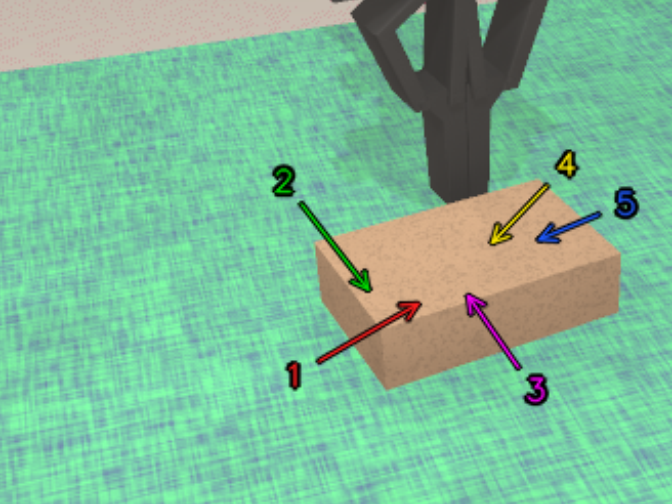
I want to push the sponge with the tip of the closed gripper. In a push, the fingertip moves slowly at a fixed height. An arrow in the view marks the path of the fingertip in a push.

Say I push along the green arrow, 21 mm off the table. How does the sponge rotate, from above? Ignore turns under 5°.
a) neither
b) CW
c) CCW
c

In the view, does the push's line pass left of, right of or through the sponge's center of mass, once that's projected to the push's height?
Left of it

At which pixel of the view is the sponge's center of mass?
[467, 277]

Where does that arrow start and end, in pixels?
From [301, 203] to [368, 289]
